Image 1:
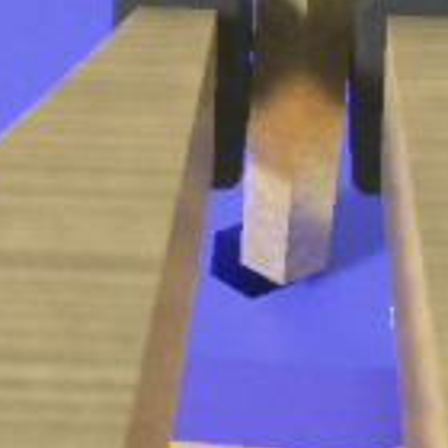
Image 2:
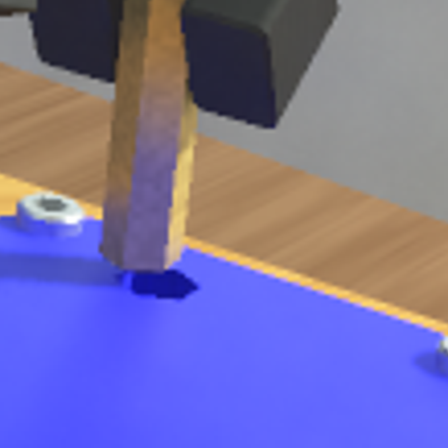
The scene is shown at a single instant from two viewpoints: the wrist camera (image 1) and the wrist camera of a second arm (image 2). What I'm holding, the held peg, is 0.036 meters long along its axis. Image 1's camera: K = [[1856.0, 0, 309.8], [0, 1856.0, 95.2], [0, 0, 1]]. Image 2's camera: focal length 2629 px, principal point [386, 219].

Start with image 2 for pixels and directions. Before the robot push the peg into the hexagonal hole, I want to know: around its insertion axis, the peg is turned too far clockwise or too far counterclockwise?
Too far counterclockwise

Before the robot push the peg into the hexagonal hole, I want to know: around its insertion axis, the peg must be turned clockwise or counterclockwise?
Clockwise

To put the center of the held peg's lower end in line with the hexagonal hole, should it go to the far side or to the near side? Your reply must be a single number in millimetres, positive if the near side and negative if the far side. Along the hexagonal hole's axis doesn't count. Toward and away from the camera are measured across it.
+1
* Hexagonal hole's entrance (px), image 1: [256, 256]
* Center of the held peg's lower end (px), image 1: [284, 247]
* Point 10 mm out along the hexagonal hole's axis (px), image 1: [257, 185]
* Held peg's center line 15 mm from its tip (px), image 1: [293, 131]
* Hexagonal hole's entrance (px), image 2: [157, 282]
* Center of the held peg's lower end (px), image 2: [139, 257]
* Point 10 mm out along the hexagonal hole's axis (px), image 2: [172, 187]
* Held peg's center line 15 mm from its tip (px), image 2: [155, 113]
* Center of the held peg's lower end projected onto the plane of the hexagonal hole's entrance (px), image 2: [137, 274]
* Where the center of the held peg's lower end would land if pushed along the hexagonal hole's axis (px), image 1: [283, 259]

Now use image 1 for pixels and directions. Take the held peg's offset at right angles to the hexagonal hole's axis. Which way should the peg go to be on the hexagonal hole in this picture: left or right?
left
